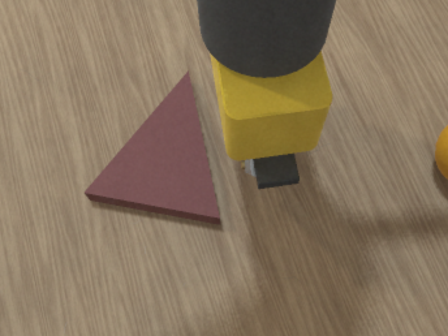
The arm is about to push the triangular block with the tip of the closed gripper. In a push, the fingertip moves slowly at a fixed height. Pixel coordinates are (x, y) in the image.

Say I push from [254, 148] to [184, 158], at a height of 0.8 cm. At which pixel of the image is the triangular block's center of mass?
[166, 161]

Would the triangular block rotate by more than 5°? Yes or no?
No
